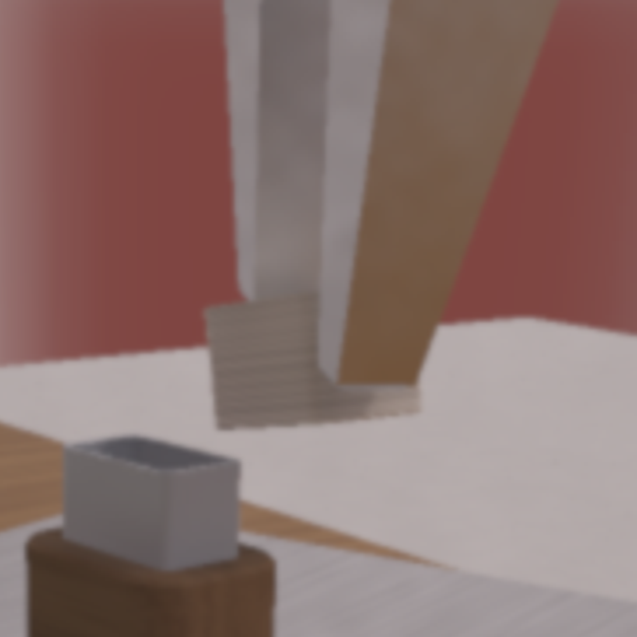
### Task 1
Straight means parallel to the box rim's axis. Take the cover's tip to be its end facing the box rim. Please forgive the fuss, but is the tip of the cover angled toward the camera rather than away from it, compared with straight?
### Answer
Yes
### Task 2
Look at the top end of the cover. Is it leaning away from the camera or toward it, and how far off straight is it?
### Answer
Away from the camera, 9 degrees
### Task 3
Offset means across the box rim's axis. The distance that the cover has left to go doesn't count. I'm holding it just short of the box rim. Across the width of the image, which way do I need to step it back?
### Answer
To the left.
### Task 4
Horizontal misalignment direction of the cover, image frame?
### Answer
right
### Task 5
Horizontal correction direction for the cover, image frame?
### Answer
left
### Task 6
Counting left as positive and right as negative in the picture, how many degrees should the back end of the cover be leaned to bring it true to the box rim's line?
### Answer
-7°
